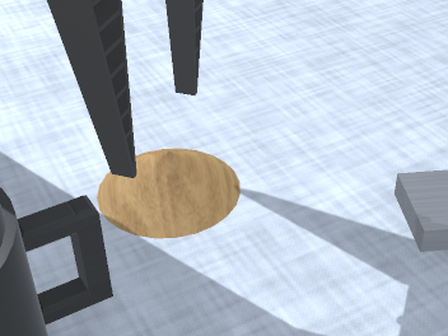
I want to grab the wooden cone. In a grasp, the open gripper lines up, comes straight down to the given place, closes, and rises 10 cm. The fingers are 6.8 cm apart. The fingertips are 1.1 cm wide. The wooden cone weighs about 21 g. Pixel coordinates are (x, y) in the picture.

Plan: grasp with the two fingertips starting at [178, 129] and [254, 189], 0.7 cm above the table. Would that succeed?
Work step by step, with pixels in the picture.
Way in: clear.
The fingers overlap it by 0.2 cm from their tips.
They meet a corner or a slope.
That's too steep for friction to hold.
Answer: No.
